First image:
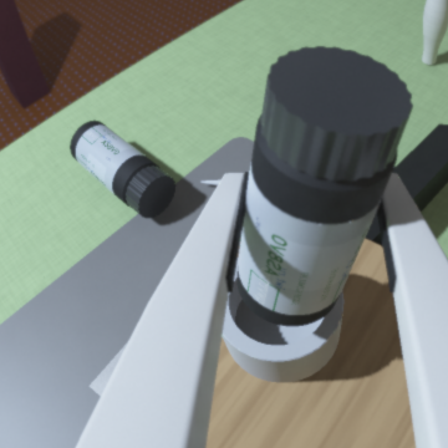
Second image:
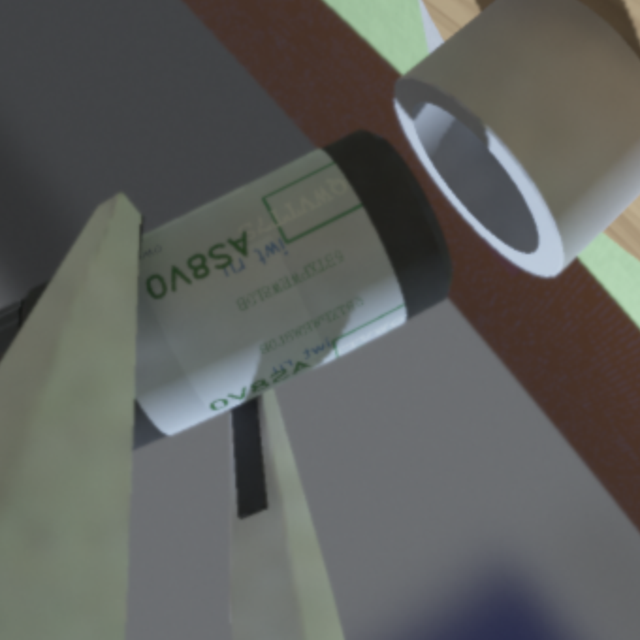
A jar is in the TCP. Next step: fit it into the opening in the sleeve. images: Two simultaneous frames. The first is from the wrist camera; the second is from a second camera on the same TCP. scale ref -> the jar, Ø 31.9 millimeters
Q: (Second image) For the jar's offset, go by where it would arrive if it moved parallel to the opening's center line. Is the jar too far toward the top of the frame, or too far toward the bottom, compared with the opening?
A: Too far toward the top
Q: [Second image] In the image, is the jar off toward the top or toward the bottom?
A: Top
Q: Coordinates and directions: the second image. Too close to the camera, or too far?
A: Too close.
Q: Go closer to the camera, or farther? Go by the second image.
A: Farther.
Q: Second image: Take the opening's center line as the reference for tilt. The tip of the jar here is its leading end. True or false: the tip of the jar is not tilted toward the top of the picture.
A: True
